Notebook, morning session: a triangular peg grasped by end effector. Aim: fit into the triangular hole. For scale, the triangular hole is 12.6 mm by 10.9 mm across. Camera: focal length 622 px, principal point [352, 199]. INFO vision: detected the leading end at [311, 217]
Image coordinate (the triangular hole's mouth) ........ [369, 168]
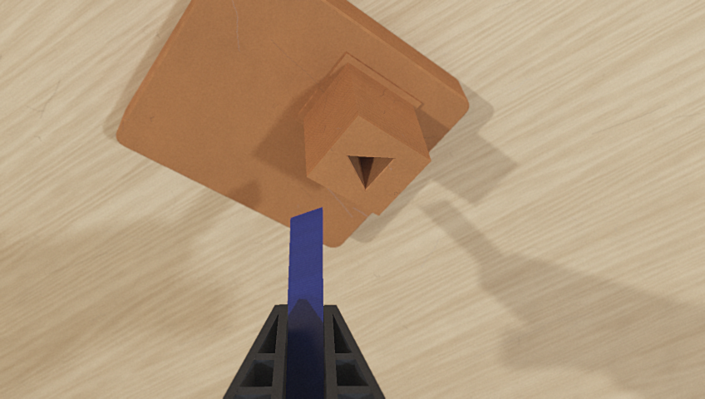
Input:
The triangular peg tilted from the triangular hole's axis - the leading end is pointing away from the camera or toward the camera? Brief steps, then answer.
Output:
If it were straight, the triangular peg would be seen about 39° from end-on
It's seen about 52° from end-on
Its rear end leans 52 - 39 = 13° away from the camera, so its leading end points toward the camera
Answer: Toward
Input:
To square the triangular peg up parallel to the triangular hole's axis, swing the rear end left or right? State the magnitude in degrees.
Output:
Right, 4°
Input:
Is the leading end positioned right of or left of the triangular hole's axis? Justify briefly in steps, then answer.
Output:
Leading end at [311, 217], triangular hole at [369, 168]
Gap along the axis ≈ 3.1 mm
Pushed straight in, it lands at [311, 210]
Its miss has a component of 62.5 px left
Scale that way ≈ 3.6 px/mm
Offset = 62.5 / 3.6 = 17.4 mm
Answer: Left
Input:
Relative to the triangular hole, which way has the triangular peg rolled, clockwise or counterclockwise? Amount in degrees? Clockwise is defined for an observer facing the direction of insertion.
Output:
Counterclockwise, 34°
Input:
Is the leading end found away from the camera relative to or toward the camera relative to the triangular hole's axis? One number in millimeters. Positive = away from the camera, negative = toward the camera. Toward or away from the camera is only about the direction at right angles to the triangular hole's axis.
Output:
11.8
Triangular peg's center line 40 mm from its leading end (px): [310, 349]
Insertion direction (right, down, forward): [-0.09, -0.61, 0.79]
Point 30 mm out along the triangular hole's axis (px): [383, 242]
